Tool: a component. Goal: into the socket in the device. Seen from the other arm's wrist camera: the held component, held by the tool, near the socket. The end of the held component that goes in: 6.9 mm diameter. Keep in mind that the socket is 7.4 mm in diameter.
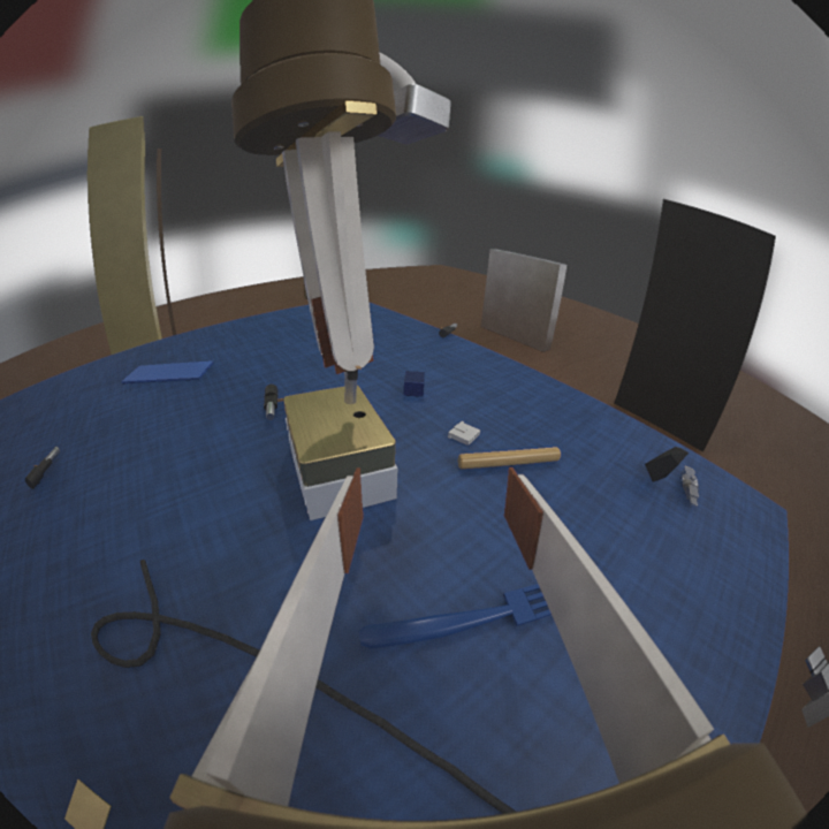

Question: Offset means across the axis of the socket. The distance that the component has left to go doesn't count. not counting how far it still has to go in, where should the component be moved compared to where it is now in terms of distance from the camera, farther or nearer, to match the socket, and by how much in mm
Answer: farther, 3.1 mm
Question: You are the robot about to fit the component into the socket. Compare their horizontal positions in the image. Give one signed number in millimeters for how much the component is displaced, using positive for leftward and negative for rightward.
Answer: +5.3 mm
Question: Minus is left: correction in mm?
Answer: 5.3 mm
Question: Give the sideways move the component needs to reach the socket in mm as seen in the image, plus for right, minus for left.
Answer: +5.3 mm
